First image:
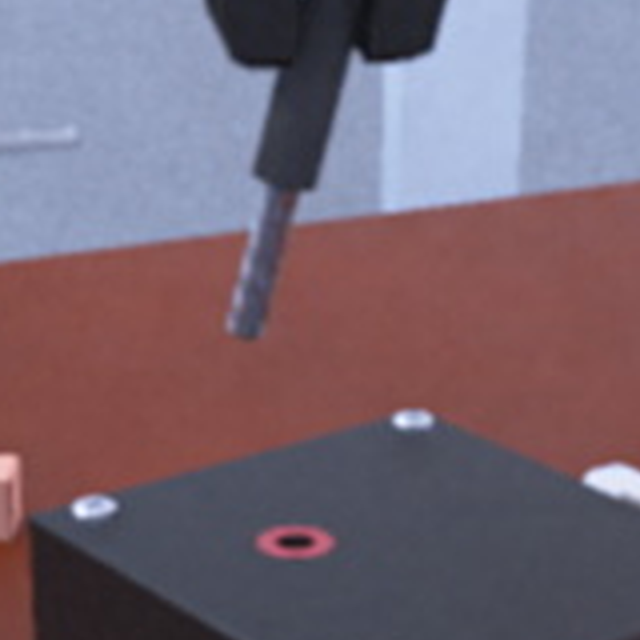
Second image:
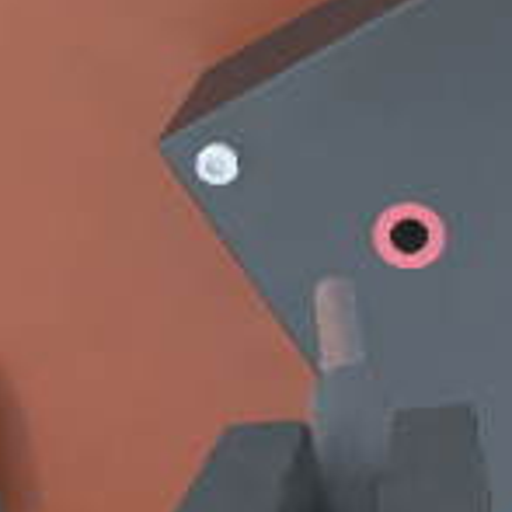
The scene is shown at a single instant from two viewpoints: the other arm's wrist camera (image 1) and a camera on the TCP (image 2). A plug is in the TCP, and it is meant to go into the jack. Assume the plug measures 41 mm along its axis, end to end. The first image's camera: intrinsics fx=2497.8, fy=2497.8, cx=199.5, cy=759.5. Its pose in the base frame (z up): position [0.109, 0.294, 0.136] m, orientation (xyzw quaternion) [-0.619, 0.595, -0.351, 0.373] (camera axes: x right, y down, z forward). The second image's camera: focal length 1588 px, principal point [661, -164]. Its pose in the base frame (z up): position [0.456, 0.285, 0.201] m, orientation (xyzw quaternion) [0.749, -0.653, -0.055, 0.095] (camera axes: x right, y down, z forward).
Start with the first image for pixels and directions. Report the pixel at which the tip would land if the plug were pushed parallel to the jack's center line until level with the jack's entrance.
[244, 526]

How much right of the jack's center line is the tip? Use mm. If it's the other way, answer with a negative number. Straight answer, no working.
-6

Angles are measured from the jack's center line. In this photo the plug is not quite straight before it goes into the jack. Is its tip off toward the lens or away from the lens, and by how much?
Away from the lens, 4°

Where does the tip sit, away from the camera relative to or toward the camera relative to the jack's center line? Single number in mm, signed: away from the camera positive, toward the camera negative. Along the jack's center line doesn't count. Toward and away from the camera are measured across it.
5

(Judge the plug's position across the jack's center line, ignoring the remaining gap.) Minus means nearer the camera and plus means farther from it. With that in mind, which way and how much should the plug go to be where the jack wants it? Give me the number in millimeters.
-5 mm

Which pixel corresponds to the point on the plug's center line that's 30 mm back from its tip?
[312, 69]

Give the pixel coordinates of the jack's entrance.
[295, 542]

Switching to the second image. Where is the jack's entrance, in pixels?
[409, 235]

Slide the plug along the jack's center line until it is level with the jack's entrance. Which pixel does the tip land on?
[364, 196]

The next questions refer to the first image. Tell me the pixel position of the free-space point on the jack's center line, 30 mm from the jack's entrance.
[297, 281]

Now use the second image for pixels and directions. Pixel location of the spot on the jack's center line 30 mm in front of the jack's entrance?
[375, 372]

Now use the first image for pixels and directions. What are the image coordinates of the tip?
[244, 335]

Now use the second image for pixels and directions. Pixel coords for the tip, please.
[333, 289]

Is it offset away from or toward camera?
Toward

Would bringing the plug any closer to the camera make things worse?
Yes
